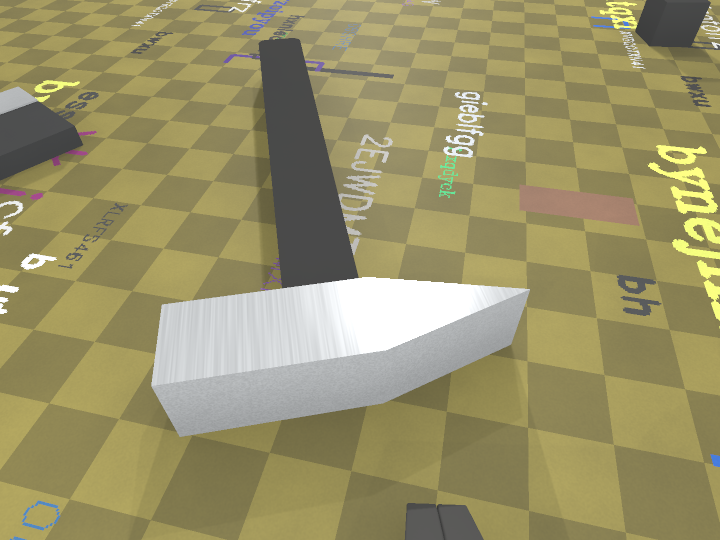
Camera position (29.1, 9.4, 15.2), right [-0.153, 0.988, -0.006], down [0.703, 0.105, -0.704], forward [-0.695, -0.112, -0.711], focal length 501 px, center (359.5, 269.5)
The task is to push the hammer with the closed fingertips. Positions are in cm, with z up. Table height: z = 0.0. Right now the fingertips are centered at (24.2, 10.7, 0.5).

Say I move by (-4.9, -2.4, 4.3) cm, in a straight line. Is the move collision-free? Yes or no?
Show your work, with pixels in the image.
Path of the gripper's tip: (436, 526) to (374, 280)
Height above the table: 0.5 cm to 4.8 cm
Nothing is in the way.
Answer: Yes

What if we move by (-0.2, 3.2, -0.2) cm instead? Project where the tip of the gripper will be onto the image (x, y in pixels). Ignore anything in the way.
(553, 538)

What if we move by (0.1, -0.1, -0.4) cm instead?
(432, 536)

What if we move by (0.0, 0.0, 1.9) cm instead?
(444, 500)
